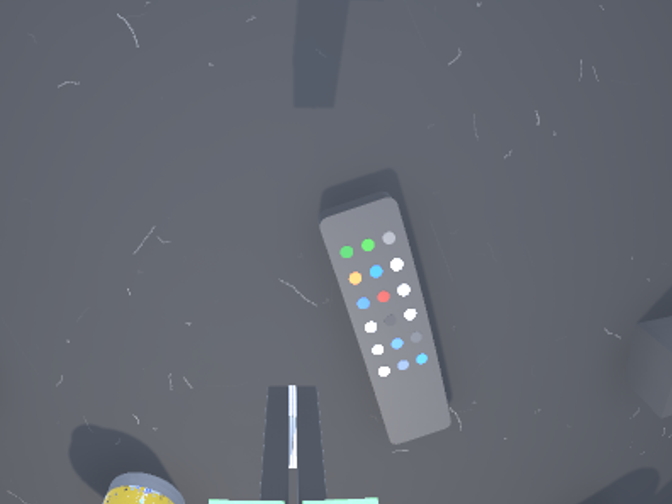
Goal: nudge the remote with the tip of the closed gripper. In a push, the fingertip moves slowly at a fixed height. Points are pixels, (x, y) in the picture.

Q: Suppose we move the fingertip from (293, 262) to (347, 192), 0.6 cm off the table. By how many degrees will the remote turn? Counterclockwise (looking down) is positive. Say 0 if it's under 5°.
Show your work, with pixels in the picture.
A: In the picture, it goes mostly up.
The center of mass is at (392, 331).
The push's line passes left of the center of mass.
Pushing up, left of the center of mass, turns it clockwise.
Answer: -13
